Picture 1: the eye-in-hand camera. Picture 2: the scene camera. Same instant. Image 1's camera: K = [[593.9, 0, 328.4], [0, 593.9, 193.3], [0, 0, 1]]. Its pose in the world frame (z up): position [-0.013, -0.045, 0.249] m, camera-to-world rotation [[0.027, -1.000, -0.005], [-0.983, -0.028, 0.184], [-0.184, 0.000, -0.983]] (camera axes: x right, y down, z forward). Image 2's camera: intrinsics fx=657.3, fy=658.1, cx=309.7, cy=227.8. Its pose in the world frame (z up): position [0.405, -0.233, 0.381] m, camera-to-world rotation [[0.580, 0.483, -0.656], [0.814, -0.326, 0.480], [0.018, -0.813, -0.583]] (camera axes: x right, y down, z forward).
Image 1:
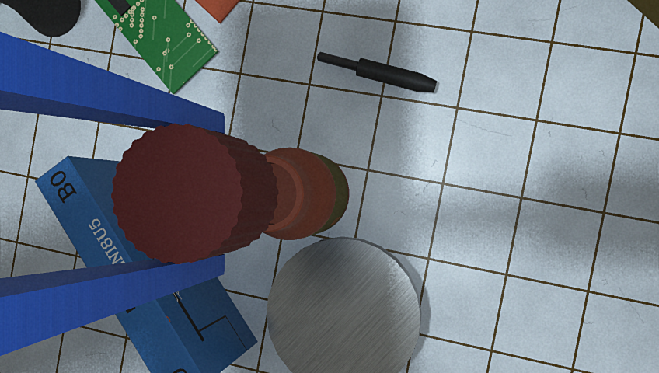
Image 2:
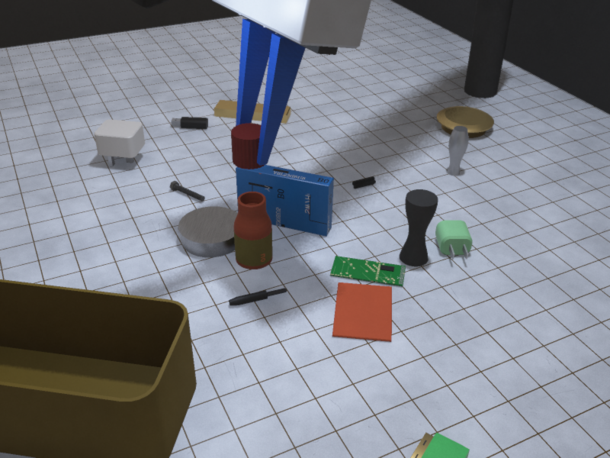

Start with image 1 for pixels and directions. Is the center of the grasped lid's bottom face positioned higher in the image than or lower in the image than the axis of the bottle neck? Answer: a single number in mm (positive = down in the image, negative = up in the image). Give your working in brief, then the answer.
Leading end at (222, 193), bottle neck at (265, 193)
Gap along the axis ≈ 38.3 mm
Pushed straight on, it lands at (265, 193)
Its miss has a component of 0.1 px down in the image
Scale that way ≈ 3.13 px/mm
Offset = 0.1 / 3.13 = 0.0 mm
Answer: 0.0
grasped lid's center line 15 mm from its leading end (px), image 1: (199, 193)
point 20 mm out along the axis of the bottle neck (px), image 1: (245, 193)
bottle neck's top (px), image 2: (251, 198)
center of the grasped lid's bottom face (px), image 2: (250, 160)
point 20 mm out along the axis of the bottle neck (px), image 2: (250, 179)
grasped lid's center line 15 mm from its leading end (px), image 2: (249, 144)
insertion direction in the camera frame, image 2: [-0.02, 0.81, 0.58]
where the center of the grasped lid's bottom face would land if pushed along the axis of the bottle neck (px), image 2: (251, 198)
